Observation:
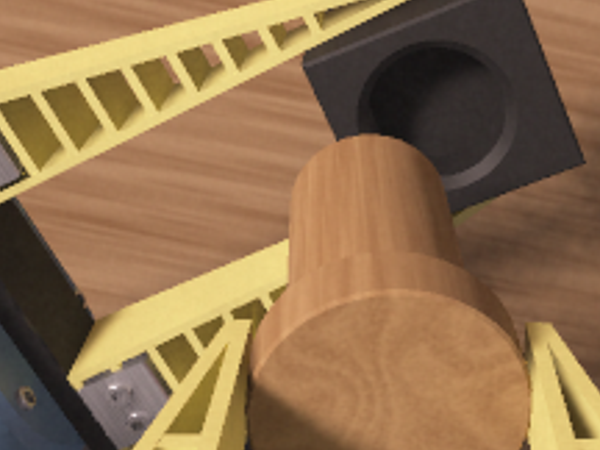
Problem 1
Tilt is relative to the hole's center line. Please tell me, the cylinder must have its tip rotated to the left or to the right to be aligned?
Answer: To the right.

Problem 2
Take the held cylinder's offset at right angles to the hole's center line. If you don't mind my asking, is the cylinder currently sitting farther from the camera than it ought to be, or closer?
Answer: farther

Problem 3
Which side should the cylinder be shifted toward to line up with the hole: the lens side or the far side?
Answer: the lens side

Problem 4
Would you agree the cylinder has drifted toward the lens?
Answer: No

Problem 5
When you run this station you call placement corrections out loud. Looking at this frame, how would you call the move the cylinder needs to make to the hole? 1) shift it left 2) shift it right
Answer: 2

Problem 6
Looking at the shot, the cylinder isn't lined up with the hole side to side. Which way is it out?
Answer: Left

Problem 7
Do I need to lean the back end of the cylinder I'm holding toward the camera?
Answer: Yes.

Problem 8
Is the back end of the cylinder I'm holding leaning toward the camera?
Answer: No.
